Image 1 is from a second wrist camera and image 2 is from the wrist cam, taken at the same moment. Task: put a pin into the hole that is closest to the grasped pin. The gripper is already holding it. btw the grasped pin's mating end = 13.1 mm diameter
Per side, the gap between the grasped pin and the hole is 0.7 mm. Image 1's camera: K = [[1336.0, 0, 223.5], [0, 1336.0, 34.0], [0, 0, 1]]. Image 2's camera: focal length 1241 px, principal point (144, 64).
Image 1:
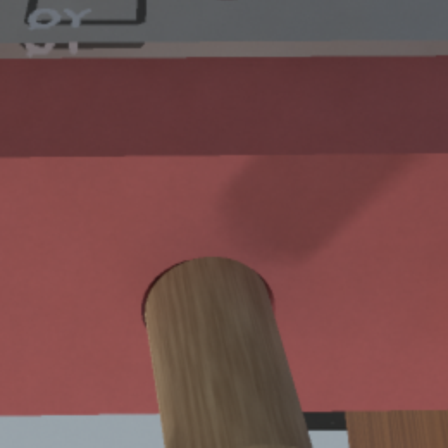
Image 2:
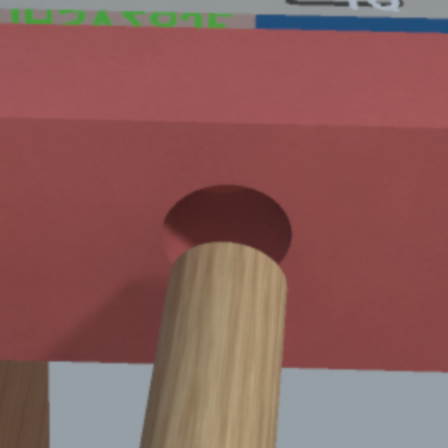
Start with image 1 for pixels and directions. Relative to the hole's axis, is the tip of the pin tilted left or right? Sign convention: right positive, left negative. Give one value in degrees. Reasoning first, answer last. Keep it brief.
Tip at (207, 309)
10 mm back along its center line: (220, 370)
If it were straight, that would be at (209, 378)
The difference has a component of 11.8 px right
At about 10.22 px/mm, that's 11.8 / 10.22 = 1.2 mm
Its rear end leans asin(1.2 / 10) = 7° that way, so its tip points left
=> -7

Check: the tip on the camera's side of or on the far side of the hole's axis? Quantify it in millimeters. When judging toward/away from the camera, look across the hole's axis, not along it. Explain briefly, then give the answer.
Image 1: tip at (207, 309), hole at (208, 309)
Image 2: tip at (227, 284), hole at (226, 236)
Let g be the gap along the axis, d the offset away from image 1's camera, and s the offset to the right in image 1
s ≈ -0.1 mm
In image 1 it looks -0.1 mm out along the axis: 0.66 g + 0.75 d = -0.1
In image 2 it looks 5.2 mm out along the axis: 0.65 g - 0.76 d - 0.04 s = 5.2
Solving: g = 3.9 mm, d = -3.5 mm
=> 3.5 mm to the camera's side

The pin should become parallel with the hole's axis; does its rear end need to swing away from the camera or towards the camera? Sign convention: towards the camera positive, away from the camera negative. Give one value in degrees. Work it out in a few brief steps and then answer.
If it were straight, the pin would be seen about 42° from end-on
It's seen about 37° from end-on
Its rear end leans 42 - 37 = 5° towards the camera, so its tip points away from the camera
=> -5
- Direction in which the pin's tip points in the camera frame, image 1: [-0.14, -0.42, 0.90]
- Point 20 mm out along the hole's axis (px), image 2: (231, 369)
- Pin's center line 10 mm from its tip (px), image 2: (218, 355)
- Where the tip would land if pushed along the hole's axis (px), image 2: (226, 260)
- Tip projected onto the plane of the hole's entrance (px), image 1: (206, 284)
